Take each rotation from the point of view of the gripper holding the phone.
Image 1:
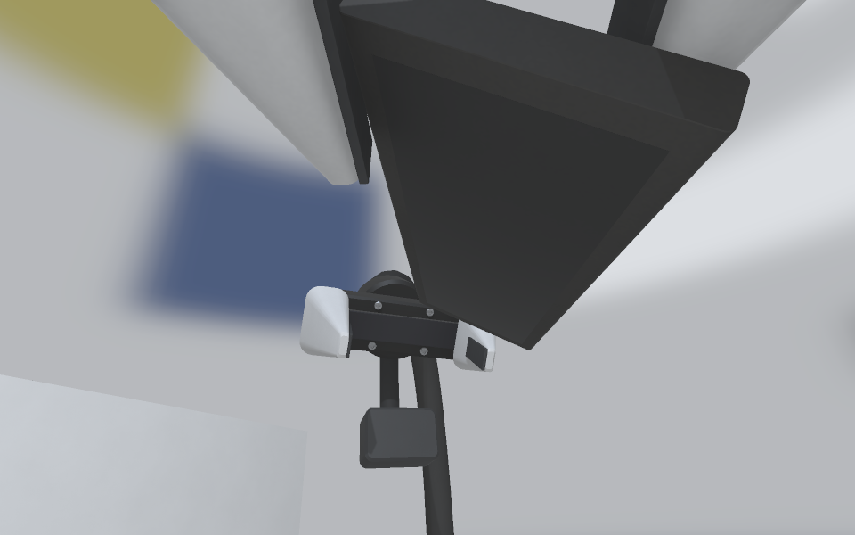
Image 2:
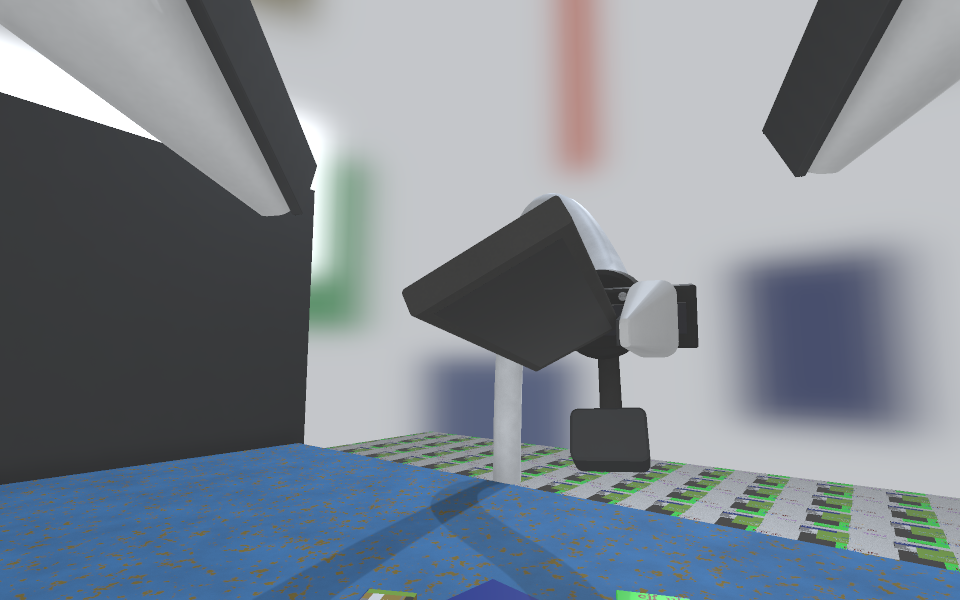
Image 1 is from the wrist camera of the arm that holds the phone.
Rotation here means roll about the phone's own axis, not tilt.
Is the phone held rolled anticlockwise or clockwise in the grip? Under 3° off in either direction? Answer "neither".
Clockwise
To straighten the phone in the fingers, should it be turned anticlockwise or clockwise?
Anticlockwise
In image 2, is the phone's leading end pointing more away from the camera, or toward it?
Toward
